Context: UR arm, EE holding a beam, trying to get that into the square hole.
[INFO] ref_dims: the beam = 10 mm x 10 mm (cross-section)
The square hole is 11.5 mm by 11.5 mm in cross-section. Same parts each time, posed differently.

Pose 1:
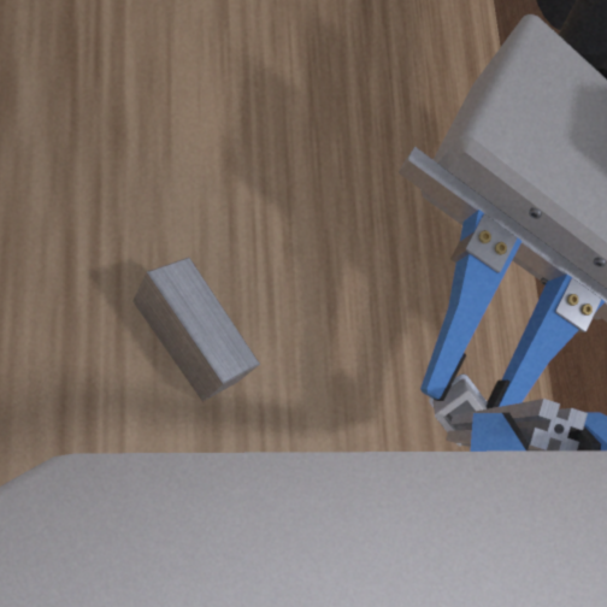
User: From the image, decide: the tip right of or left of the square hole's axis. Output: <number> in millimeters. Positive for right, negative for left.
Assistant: -2.1
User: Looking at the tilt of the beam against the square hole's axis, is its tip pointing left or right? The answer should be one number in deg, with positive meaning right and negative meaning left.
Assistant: -12.5
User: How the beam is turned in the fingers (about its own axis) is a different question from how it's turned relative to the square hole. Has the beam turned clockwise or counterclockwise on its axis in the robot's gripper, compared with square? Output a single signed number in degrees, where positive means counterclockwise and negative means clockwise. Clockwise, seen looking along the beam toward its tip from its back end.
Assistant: -17.7
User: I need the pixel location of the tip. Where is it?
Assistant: [461, 431]
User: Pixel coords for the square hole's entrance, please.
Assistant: [463, 419]
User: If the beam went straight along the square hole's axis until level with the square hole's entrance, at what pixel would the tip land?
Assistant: [460, 428]

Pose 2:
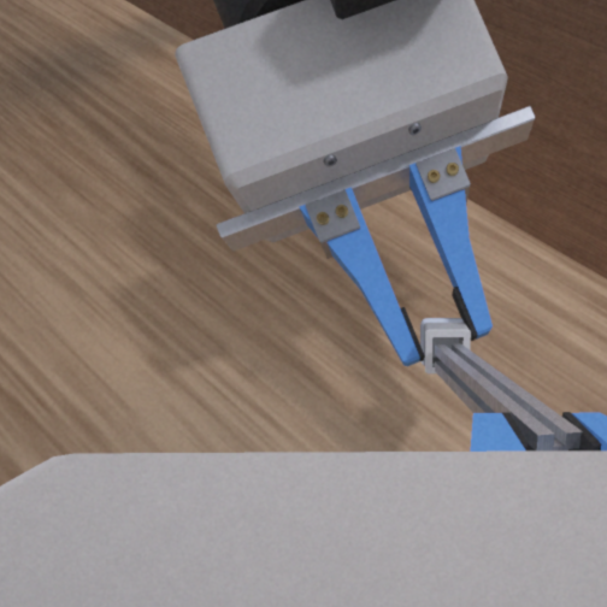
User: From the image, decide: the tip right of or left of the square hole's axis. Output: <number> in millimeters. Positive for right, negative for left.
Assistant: 0.0
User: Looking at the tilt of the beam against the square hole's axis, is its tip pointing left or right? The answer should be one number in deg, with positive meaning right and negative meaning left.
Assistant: -10.9
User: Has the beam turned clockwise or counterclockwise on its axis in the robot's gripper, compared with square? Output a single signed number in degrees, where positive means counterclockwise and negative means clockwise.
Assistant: -0.2
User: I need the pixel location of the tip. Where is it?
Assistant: [447, 357]
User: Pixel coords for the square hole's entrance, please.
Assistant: [447, 352]
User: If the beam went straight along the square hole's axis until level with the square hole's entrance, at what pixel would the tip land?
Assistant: [447, 356]

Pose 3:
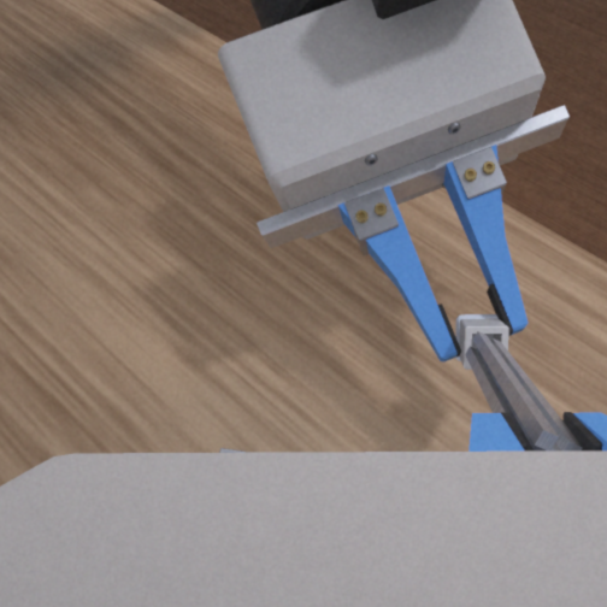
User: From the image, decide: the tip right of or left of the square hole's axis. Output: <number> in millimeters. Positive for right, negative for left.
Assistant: -2.0
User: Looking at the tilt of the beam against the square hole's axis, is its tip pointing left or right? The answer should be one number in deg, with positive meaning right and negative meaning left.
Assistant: -1.4
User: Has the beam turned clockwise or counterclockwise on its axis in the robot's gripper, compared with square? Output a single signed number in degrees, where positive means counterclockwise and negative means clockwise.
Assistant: -25.6
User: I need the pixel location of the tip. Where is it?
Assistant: [483, 348]
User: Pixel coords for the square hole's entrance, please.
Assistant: [486, 348]
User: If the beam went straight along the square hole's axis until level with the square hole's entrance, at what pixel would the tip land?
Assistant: [481, 346]

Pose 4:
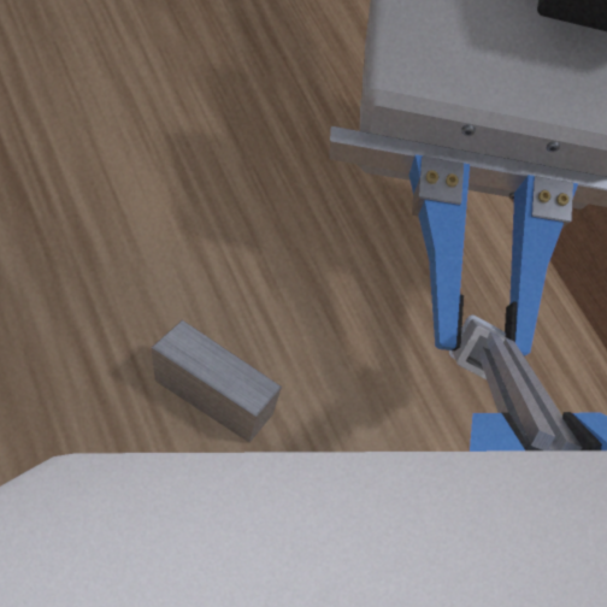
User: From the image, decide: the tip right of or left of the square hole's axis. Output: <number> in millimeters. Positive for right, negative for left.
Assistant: 3.5
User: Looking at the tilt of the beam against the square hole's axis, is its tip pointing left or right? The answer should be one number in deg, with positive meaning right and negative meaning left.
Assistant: 1.6
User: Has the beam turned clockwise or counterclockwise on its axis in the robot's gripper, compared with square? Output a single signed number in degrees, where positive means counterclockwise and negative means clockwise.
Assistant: -22.1
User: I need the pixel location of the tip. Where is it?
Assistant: [496, 348]
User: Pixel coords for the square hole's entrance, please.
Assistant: [485, 355]
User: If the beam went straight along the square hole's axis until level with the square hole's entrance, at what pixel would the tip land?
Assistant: [495, 347]

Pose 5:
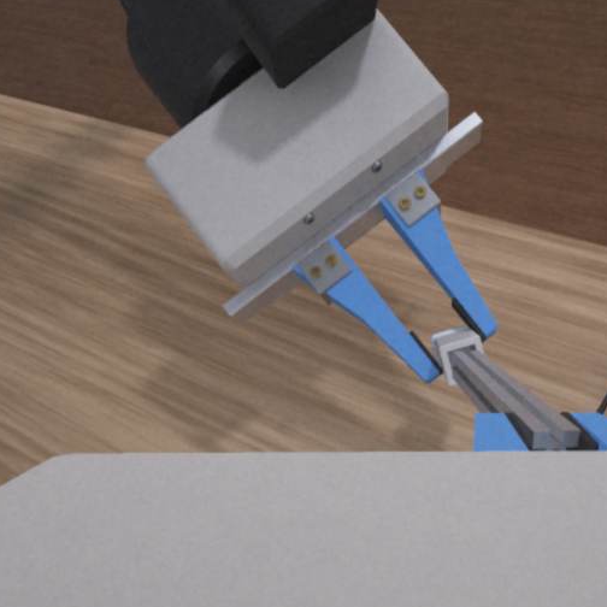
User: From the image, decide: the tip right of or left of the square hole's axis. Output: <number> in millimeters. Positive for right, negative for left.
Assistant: -1.2
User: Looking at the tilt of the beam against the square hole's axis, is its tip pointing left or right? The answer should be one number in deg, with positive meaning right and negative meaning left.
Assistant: -3.2
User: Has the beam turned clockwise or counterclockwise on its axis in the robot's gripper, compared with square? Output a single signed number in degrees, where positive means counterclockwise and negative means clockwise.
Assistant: 0.0
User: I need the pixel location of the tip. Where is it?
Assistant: [465, 364]
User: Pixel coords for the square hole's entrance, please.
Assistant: [464, 361]
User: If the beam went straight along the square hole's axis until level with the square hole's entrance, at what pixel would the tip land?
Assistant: [461, 358]

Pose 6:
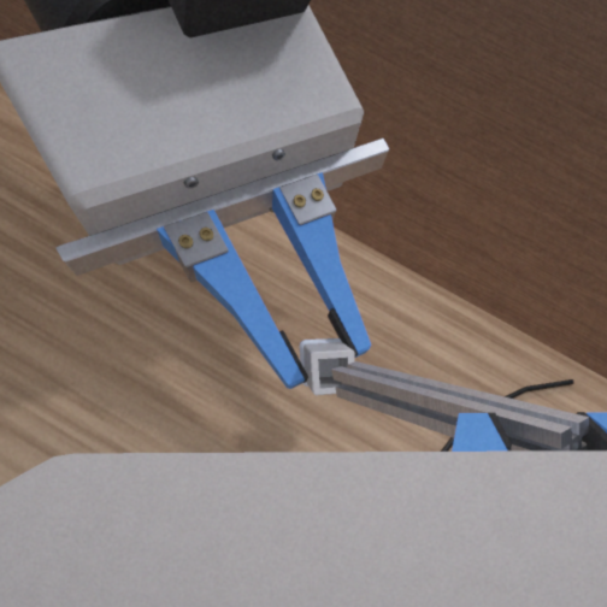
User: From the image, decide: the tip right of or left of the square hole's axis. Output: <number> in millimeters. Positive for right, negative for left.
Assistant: 0.5
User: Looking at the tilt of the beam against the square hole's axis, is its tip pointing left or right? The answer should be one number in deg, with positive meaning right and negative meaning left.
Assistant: -20.2
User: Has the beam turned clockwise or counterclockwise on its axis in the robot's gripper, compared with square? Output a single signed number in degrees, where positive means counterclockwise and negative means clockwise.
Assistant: 9.4
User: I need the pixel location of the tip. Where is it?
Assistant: [346, 379]
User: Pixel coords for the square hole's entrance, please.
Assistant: [333, 372]
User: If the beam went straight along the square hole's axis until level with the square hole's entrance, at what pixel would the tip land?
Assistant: [334, 367]

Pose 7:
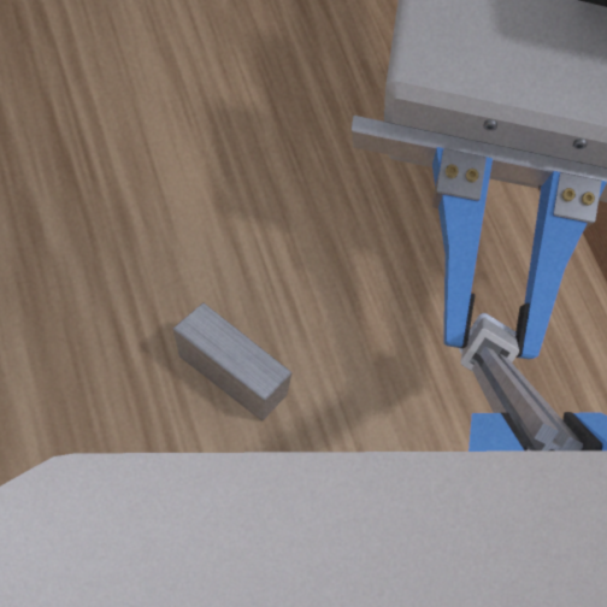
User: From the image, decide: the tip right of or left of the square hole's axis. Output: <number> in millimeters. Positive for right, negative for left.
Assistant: -0.1
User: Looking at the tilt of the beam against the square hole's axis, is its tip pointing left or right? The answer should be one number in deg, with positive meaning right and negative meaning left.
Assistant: -7.3
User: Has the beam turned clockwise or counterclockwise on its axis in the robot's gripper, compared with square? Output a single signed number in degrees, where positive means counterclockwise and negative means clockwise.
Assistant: -27.8
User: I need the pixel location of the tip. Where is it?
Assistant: [489, 363]
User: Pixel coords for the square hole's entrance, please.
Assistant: [489, 357]
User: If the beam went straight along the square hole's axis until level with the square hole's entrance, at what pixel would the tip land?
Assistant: [489, 361]

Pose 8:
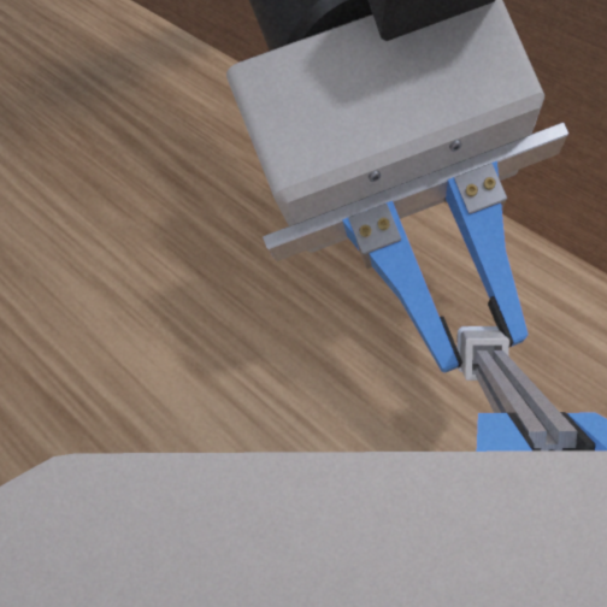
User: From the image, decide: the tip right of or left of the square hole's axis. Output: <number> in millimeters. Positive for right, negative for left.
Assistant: 0.0
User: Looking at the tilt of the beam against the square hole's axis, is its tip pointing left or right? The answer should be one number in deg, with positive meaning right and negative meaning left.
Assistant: 0.0
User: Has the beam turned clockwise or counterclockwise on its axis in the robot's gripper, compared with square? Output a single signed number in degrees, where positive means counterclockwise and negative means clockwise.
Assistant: 0.0
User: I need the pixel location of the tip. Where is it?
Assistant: [489, 363]
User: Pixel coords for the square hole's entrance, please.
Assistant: [487, 359]
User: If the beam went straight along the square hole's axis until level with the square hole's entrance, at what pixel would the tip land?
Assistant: [487, 359]
